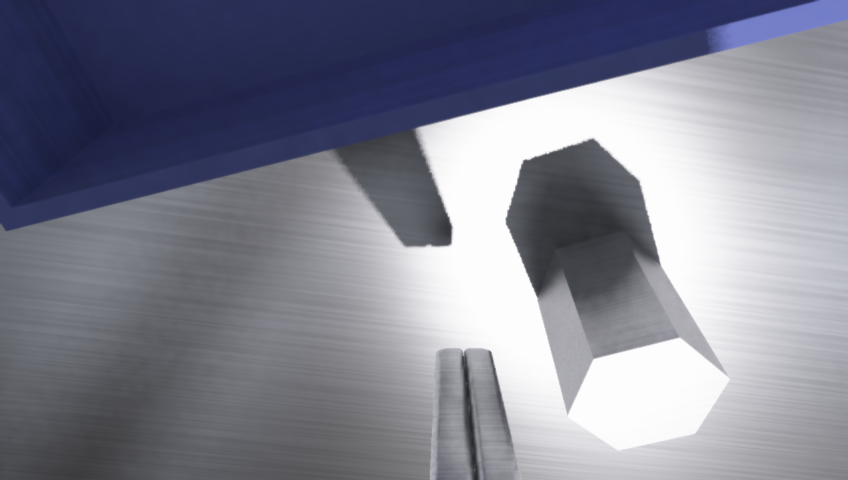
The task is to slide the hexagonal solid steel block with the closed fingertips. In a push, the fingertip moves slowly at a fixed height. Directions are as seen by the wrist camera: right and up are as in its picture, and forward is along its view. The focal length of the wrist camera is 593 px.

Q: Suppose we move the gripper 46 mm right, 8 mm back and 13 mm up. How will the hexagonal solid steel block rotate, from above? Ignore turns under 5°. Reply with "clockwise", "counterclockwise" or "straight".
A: clockwise

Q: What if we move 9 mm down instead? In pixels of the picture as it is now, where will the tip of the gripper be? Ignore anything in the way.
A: (463, 394)

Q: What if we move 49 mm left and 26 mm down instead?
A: (269, 459)
